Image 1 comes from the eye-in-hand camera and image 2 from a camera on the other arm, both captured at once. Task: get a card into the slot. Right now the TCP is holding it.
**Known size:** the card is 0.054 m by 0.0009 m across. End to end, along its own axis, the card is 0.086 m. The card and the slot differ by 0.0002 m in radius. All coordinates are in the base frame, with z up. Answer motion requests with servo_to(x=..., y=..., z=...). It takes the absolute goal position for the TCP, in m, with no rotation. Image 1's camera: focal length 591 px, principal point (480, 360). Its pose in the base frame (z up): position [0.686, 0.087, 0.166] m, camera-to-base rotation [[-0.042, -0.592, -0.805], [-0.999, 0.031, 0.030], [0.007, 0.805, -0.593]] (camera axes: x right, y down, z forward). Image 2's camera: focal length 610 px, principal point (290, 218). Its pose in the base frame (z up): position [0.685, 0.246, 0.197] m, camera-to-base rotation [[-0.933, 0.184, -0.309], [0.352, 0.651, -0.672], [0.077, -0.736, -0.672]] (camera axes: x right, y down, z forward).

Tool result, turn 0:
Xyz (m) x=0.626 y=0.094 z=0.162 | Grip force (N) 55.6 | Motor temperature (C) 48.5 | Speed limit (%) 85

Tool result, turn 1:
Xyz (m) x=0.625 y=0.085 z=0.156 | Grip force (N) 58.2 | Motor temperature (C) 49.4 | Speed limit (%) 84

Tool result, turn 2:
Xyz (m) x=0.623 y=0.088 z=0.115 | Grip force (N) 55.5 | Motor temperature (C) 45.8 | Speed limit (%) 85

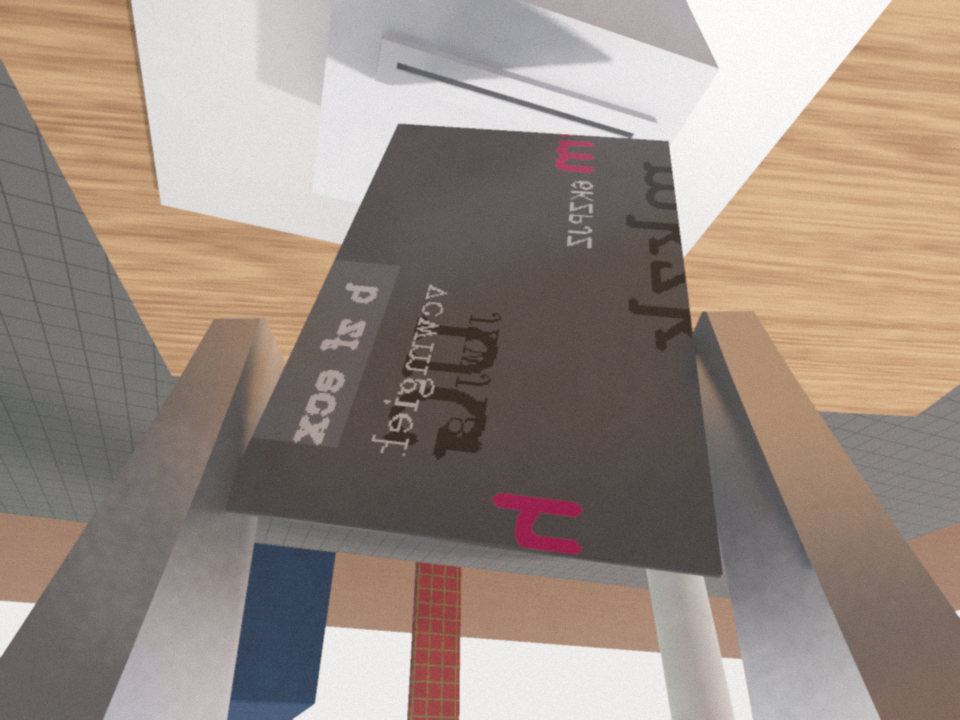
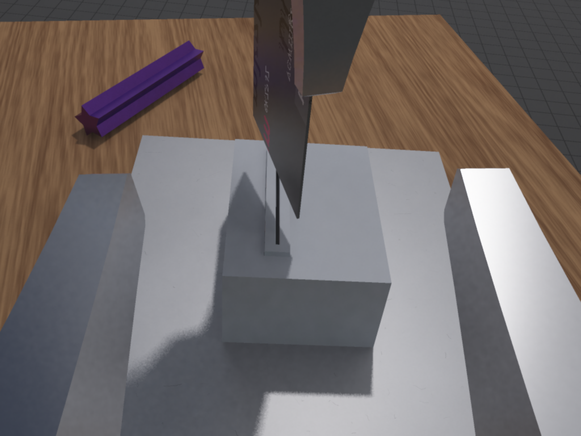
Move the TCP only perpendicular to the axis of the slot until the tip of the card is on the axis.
servo_to(x=0.621, y=0.089, z=0.115)

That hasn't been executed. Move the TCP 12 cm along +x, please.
servo_to(x=0.743, y=0.088, z=0.115)
